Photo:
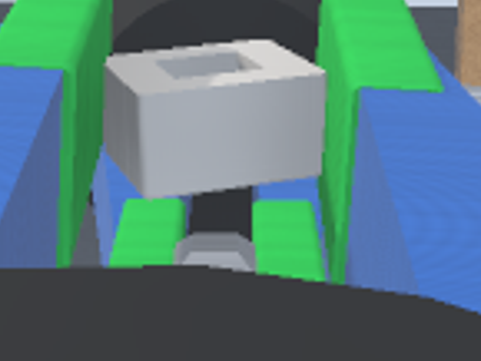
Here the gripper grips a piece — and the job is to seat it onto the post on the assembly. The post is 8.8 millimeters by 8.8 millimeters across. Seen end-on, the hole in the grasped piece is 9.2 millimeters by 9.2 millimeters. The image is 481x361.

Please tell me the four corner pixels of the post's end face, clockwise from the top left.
(193,233), (237,234), (237,251), (191,251)
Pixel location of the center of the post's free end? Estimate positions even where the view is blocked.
(215,242)
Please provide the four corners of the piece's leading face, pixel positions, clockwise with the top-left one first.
(102,151), (270,129), (333,175), (144,201)
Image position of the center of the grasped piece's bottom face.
(212,162)
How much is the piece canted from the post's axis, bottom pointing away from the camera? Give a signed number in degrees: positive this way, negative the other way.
-3
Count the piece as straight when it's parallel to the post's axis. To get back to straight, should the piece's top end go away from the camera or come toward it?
Toward
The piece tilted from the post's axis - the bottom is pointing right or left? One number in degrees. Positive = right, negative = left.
3
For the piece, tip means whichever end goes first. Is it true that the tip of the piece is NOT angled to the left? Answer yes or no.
yes
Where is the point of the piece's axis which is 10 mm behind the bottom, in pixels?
(207,67)
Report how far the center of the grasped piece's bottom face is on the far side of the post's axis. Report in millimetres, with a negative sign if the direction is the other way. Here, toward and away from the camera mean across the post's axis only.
-3.6
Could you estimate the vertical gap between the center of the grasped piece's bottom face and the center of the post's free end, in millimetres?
10.1 mm
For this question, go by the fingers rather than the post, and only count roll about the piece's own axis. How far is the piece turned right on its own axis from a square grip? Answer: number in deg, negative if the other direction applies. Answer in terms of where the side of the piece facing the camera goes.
17
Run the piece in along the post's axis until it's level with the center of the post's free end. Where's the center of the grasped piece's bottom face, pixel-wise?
(211,256)
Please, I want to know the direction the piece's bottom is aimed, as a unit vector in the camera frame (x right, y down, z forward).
[0.05, 0.99, 0.14]
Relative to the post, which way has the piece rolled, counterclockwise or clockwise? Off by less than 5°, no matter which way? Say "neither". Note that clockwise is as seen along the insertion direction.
counterclockwise
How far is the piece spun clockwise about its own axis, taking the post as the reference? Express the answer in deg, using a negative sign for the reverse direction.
-17
